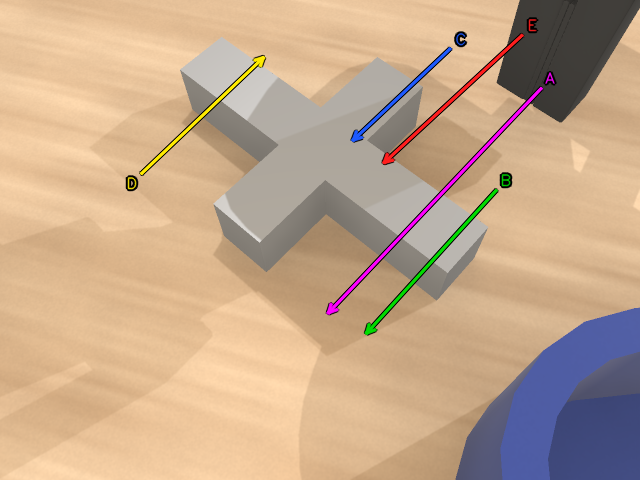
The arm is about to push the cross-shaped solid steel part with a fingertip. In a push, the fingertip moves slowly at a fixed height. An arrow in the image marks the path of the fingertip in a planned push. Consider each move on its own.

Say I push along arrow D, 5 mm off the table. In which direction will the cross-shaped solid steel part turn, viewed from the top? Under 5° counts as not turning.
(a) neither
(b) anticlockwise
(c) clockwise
c

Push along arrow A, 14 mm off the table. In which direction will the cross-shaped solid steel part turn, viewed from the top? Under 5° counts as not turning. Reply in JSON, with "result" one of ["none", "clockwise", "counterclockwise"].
{"result": "clockwise"}

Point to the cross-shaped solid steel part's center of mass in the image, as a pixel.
(323, 161)
